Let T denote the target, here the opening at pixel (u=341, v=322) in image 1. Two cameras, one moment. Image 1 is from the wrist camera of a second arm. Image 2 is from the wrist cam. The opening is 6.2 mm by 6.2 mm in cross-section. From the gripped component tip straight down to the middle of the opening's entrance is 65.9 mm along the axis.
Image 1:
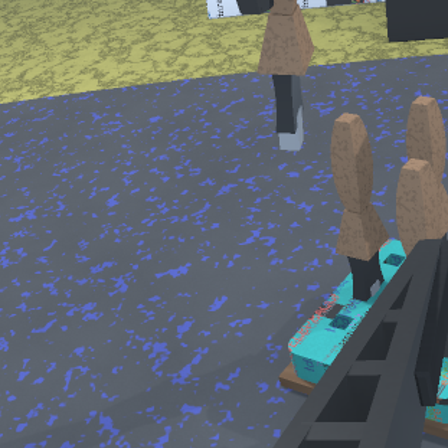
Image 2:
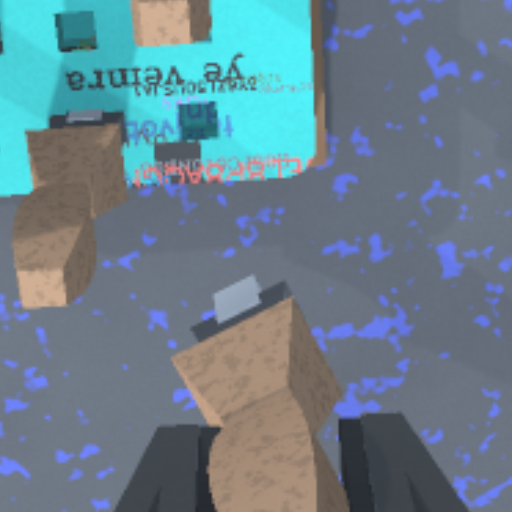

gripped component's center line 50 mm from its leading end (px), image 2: x=276, y=469
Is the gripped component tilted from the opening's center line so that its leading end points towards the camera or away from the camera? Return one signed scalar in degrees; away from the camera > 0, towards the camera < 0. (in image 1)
7
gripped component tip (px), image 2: x=243, y=302
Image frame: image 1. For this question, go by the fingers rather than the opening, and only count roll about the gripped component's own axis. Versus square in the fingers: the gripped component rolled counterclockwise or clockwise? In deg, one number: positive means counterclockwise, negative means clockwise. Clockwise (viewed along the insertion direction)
23
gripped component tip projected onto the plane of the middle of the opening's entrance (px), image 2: x=240, y=131
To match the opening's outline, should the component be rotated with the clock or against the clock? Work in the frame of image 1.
with
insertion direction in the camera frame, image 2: [0.01, -0.46, 0.89]
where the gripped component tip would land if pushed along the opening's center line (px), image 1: x=324, y=332
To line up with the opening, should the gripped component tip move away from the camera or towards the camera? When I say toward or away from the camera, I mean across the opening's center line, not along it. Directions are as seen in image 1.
away
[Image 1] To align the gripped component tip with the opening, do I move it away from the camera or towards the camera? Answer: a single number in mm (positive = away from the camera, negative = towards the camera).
3.9
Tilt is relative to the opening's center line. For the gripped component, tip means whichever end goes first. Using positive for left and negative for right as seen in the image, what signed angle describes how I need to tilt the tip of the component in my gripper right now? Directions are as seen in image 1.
-4°
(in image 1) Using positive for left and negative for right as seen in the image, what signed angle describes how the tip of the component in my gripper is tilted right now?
4°
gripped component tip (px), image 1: x=291, y=144
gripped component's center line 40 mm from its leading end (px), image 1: x=283, y=9
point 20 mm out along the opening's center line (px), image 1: x=332, y=271
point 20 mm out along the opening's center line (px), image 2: x=195, y=162
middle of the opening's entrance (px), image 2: x=198, y=121
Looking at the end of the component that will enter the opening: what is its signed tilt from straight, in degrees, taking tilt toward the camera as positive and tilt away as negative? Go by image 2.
-8°
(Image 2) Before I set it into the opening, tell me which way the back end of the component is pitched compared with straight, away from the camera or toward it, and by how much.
Toward the camera by 8°
